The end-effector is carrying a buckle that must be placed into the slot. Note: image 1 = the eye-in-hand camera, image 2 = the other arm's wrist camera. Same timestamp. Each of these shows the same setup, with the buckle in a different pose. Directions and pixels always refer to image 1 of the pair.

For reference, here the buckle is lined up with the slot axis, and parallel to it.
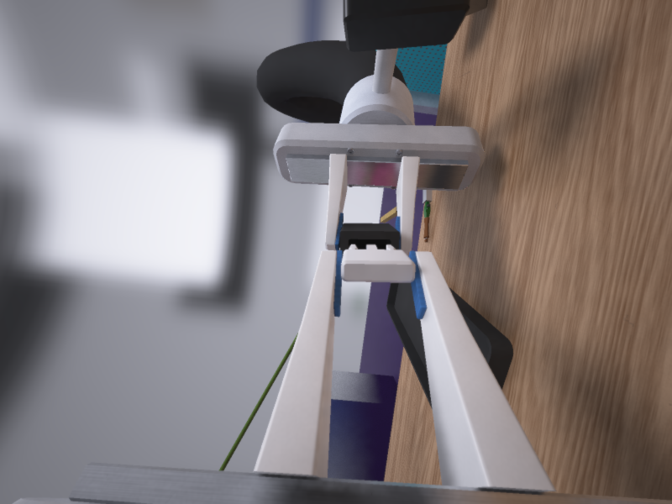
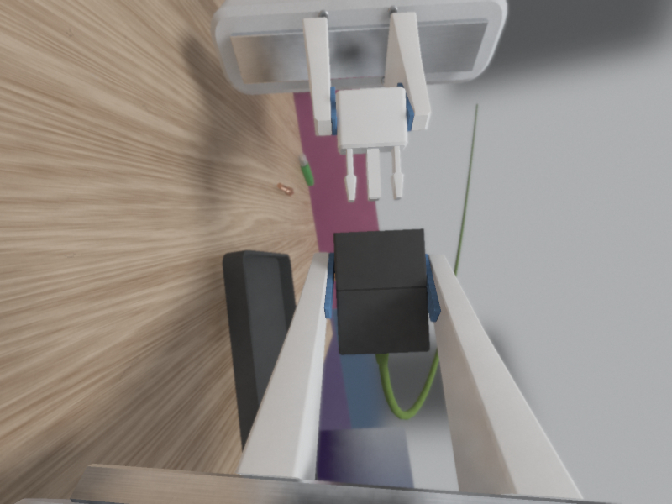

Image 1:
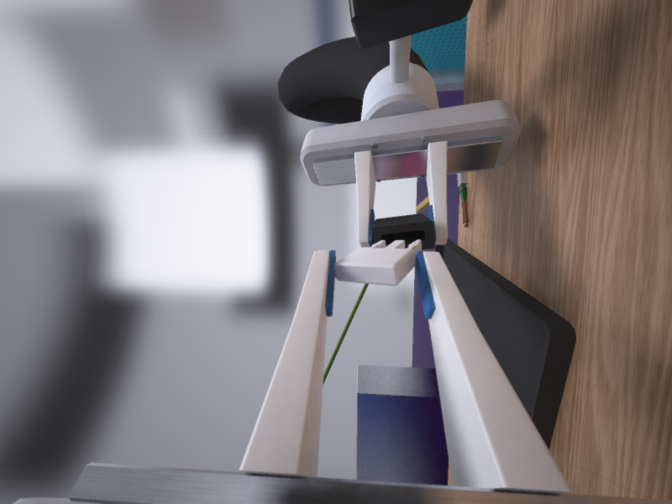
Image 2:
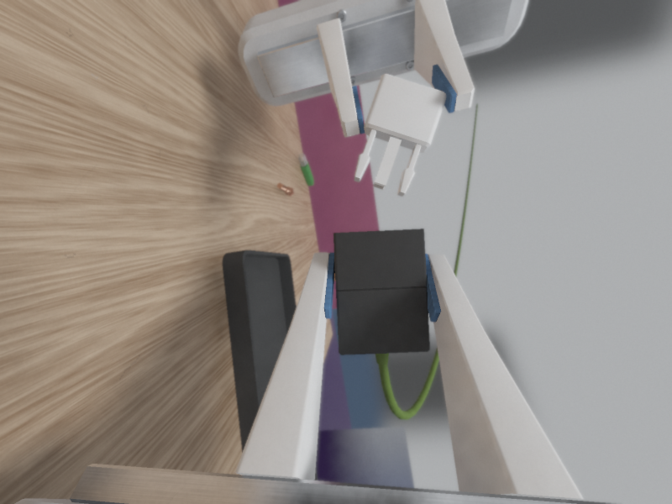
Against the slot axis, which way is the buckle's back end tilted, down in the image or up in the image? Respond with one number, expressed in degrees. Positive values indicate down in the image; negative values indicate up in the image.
5

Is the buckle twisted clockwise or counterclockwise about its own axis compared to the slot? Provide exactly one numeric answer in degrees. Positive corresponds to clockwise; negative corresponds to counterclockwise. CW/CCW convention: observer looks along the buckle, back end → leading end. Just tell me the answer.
1

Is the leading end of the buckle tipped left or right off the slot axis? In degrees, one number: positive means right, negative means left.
21

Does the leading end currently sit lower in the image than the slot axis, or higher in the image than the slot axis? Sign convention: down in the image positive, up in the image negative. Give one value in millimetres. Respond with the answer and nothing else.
0.4

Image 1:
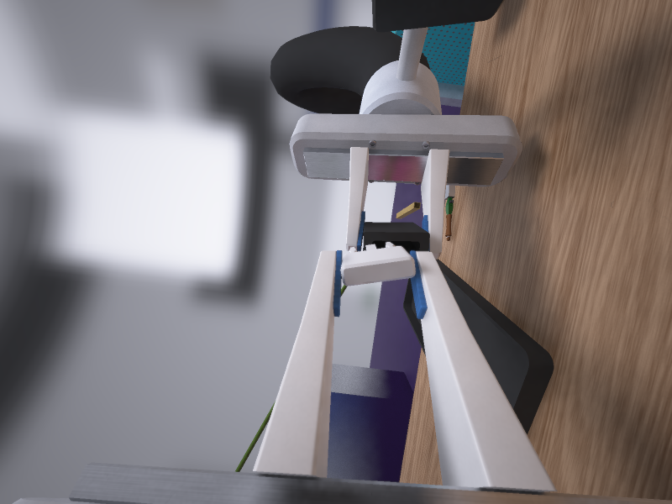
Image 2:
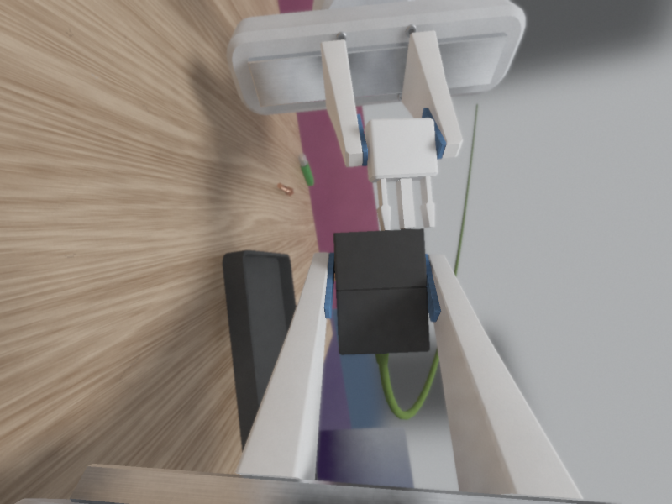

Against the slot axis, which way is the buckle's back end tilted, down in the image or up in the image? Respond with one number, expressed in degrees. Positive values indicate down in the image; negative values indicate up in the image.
-1

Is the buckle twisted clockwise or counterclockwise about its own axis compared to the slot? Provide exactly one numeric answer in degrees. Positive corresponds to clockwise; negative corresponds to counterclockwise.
-9

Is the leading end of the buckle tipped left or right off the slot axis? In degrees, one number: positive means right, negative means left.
-2

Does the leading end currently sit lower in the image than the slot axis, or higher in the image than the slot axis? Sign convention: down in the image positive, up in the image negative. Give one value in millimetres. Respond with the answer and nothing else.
1.2

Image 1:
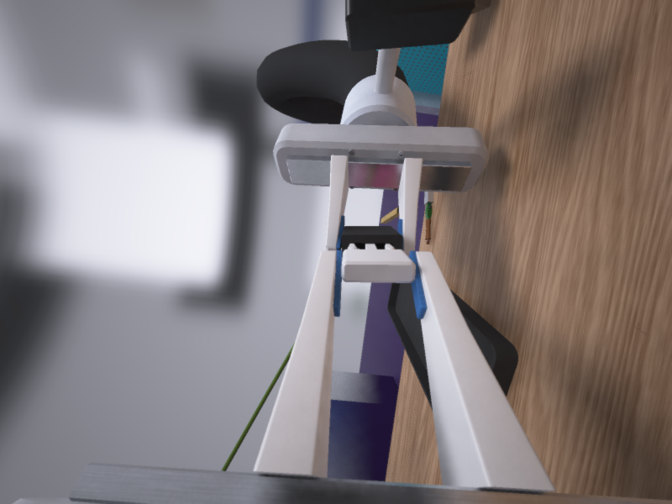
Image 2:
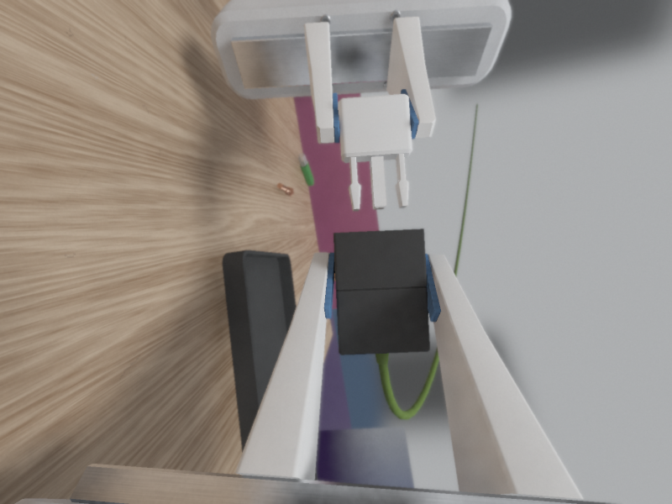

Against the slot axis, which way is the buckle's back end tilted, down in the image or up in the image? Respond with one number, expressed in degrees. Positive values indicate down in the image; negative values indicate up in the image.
1

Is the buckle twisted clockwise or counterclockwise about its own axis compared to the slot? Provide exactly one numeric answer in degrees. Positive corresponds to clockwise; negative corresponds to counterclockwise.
0

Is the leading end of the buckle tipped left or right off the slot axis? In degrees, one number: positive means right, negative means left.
-1

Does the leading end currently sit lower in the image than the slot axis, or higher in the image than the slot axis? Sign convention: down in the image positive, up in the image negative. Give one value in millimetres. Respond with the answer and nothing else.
-1.9
